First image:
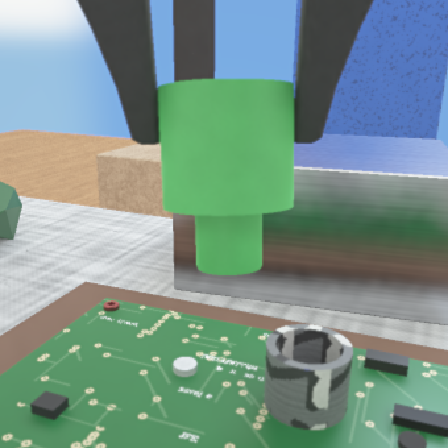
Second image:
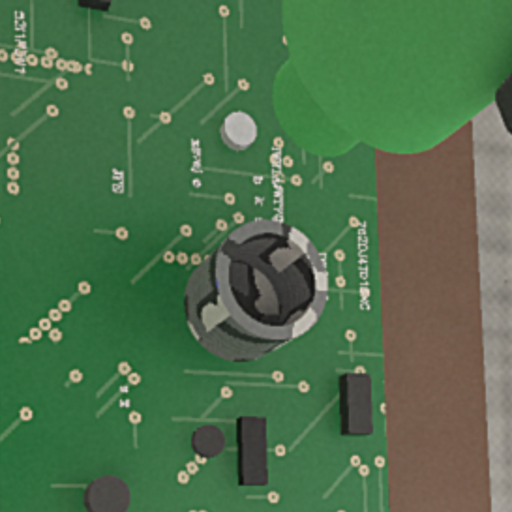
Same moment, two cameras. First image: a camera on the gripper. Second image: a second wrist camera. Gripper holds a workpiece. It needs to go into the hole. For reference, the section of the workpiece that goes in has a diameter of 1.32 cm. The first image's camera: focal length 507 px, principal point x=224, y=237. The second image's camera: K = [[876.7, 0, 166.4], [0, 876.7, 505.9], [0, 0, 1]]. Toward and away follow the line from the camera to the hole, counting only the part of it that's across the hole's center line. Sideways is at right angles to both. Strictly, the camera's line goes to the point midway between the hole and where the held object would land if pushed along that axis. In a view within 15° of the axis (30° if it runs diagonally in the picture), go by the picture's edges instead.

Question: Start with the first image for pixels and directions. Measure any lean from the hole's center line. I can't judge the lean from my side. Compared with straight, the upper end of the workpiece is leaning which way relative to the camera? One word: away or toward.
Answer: away
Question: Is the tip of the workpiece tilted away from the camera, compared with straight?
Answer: No
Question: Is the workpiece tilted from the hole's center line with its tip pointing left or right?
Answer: right
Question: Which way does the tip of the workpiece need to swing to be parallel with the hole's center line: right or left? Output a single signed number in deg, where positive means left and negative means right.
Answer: 2.9
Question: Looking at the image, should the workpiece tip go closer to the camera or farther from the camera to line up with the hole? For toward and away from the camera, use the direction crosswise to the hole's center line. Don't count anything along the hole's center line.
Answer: closer
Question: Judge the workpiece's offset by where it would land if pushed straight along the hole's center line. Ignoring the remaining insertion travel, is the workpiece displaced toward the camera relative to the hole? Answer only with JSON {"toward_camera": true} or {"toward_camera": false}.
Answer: {"toward_camera": false}
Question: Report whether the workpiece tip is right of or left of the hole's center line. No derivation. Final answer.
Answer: left
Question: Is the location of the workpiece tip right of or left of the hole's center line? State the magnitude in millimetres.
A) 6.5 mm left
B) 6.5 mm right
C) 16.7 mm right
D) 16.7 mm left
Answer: D
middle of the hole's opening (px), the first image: x=309, y=345
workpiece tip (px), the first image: x=229, y=267
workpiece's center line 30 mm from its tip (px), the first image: x=226, y=114
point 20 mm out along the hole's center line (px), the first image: x=316, y=251
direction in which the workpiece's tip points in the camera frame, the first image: [0.02, 0.98, 0.19]
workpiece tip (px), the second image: x=314, y=109
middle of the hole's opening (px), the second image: x=272, y=279
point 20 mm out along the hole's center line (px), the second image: x=344, y=225
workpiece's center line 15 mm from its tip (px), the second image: x=392, y=33
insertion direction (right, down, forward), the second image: [-0.31, 0.08, 0.95]
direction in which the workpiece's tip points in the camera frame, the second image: [-0.42, 0.16, 0.89]
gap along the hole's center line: 14.1 mm
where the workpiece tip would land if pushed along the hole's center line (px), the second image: x=268, y=160
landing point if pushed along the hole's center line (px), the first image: x=228, y=329
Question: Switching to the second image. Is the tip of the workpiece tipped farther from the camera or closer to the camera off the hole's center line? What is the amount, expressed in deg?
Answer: closer, 8.6°
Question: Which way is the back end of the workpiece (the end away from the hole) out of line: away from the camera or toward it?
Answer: Away from the camera
